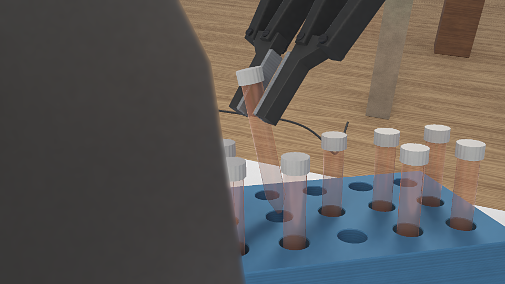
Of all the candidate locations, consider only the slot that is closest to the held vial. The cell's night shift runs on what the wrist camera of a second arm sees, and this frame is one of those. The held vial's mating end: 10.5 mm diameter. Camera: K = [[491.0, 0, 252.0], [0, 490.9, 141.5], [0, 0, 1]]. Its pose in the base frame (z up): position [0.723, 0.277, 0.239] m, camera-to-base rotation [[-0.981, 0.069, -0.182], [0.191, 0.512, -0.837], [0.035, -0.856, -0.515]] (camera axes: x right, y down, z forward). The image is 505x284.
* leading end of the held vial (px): (279, 212)
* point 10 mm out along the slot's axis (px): (279, 198)
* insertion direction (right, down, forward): [0.01, 0.96, 0.29]
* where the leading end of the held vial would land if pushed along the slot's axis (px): (279, 216)

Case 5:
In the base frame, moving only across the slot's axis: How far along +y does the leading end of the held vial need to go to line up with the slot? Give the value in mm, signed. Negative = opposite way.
0.0
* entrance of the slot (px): (279, 216)
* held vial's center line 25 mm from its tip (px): (269, 167)

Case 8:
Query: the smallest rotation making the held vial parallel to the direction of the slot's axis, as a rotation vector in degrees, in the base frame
[-6, -10, -3]
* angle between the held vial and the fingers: 46 deg
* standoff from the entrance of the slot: 2.1 mm
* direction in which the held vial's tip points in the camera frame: [0.21, 0.95, 0.23]

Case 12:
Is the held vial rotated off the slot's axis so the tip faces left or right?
right

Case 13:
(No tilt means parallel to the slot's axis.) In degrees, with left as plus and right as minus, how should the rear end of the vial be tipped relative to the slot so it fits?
-11°

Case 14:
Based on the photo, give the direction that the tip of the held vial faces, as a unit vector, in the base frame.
[-0.18, 0.34, -0.92]

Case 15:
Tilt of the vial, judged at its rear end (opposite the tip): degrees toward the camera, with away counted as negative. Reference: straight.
-3°
